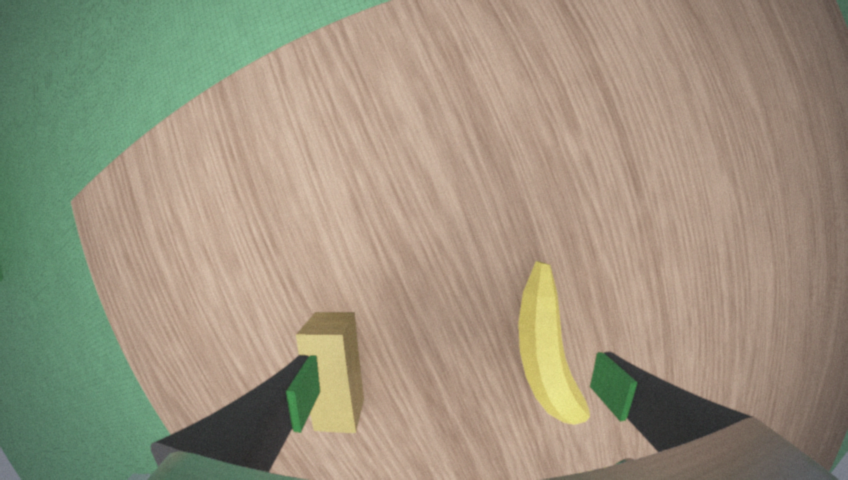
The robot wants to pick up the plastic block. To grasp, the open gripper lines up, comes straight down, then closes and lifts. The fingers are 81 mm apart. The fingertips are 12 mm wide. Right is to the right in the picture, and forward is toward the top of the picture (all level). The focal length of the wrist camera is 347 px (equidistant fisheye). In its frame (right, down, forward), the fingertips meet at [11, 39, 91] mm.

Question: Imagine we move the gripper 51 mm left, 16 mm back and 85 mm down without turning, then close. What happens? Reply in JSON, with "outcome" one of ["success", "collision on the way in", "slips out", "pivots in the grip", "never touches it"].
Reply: {"outcome": "success"}

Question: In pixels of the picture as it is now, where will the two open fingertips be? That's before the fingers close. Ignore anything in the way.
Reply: [274, 319] and [422, 327]

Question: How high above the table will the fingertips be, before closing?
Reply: 16 mm

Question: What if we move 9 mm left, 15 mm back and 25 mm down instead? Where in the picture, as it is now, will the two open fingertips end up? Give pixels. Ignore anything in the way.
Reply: [316, 375] and [534, 377]

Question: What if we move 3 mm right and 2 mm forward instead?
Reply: [329, 367] and [602, 362]
